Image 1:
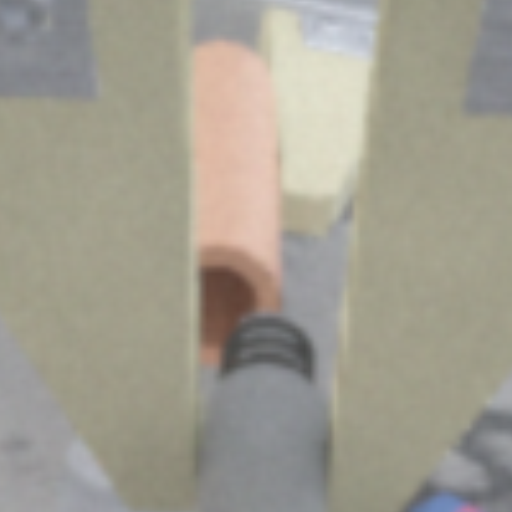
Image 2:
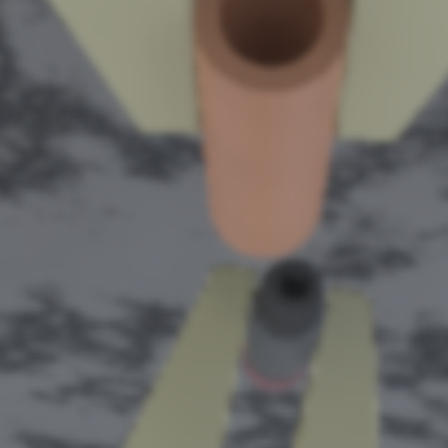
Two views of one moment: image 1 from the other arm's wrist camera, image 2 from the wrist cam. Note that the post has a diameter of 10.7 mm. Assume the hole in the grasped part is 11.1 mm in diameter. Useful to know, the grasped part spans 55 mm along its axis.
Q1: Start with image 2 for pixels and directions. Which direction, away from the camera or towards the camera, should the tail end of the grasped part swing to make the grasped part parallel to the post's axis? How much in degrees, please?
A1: 1° away
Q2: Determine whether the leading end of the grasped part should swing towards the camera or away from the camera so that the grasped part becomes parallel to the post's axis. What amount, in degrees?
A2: 1° towards
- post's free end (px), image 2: (294,283)
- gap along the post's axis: 17.1 mm
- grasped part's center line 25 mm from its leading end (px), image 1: (217,205)
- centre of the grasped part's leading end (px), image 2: (265,204)
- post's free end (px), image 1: (268,345)
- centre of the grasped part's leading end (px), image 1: (214,307)
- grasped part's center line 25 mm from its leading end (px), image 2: (267,134)
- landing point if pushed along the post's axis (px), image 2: (259,242)
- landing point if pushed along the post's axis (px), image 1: (207,386)
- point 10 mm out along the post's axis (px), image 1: (270,298)
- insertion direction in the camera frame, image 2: [-0.05, 0.11, 0.99]
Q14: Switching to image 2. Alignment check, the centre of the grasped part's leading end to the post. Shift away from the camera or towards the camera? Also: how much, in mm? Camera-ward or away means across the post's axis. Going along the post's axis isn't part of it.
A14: 5.7 mm towards
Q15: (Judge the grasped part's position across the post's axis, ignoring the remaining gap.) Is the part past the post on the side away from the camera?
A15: Yes
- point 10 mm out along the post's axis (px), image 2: (299,264)
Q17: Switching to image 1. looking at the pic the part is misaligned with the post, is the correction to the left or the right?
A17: to the right
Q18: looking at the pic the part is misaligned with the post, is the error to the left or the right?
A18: to the left
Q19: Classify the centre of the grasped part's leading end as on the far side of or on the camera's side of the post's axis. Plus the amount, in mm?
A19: 5.8 mm to the far side
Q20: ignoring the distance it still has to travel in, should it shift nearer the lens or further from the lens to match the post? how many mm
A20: nearer the lens, 5.8 mm
